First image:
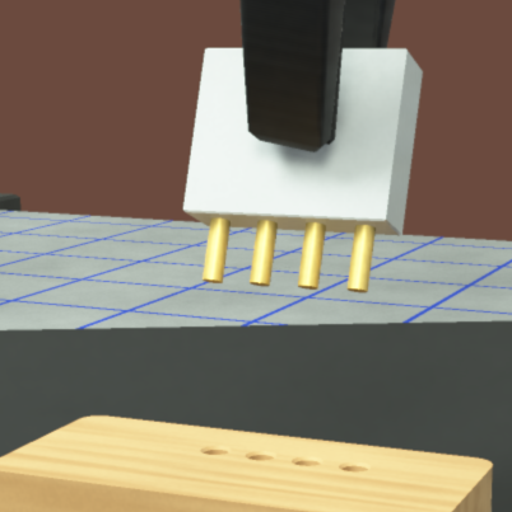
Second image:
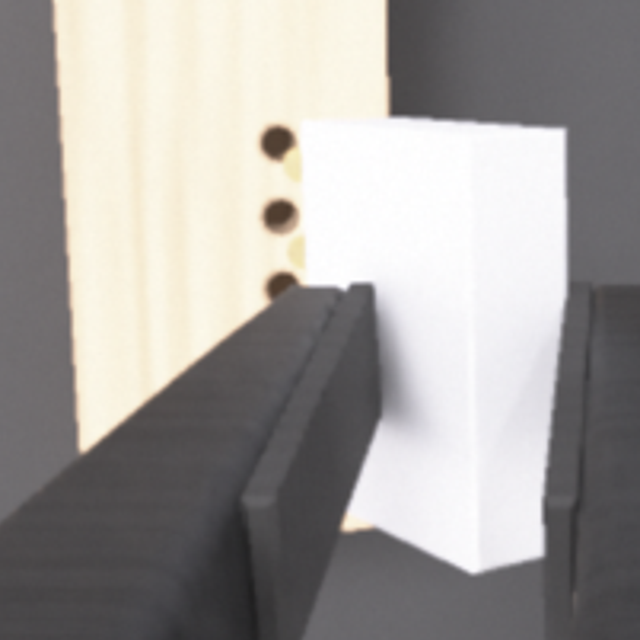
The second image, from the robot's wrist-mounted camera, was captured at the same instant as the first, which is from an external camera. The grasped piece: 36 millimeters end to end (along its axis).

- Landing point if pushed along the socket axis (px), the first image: (284, 458)
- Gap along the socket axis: 27.9 mm
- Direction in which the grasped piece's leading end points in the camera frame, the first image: [-0.13, 0.99, -0.07]
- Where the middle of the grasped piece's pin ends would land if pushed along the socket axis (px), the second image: (283, 254)
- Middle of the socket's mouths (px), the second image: (283, 254)
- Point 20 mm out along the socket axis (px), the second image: (297, 281)
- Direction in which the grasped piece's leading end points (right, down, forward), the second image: [-0.61, -0.14, 0.78]
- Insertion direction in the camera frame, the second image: [-0.28, -0.18, 0.94]
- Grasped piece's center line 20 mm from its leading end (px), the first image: (300, 159)
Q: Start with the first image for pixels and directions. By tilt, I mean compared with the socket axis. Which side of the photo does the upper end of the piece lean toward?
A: The right.
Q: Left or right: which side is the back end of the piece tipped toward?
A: Right
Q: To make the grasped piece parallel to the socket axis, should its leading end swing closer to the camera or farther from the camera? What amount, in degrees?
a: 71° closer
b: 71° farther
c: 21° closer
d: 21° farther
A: d
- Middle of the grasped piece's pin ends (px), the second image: (304, 294)
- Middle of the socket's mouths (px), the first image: (284, 458)
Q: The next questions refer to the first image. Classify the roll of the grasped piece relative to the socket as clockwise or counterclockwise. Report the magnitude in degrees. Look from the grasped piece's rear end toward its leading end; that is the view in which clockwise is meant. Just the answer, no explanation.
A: Counterclockwise, 1°
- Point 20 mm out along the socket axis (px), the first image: (283, 336)
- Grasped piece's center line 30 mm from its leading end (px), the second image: (477, 341)
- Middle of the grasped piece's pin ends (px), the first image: (283, 285)
